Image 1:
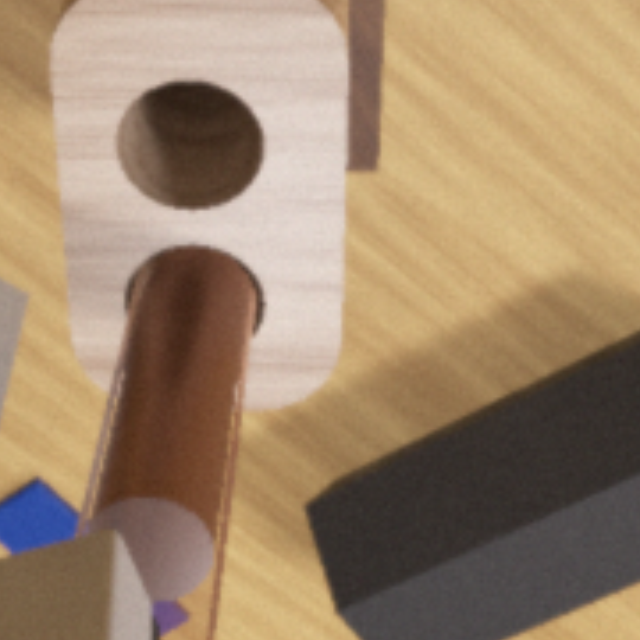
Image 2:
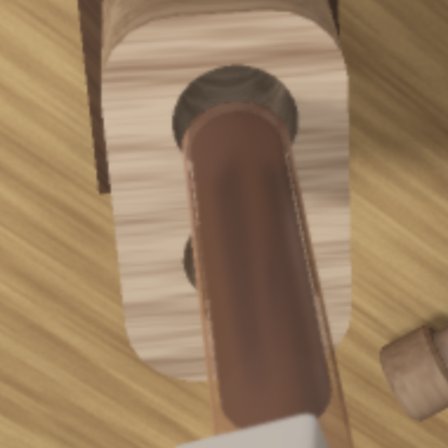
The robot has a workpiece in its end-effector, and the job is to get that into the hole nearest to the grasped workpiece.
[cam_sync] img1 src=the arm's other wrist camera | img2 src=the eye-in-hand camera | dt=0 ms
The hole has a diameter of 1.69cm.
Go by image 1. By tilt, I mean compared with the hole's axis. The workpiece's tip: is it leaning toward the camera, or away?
away
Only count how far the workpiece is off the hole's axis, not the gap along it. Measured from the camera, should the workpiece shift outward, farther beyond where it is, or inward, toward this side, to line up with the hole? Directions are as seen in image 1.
Outward
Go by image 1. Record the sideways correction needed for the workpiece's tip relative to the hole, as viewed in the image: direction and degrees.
Left, 2°
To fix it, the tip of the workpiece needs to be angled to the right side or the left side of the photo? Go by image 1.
It needs to be angled to the left side.
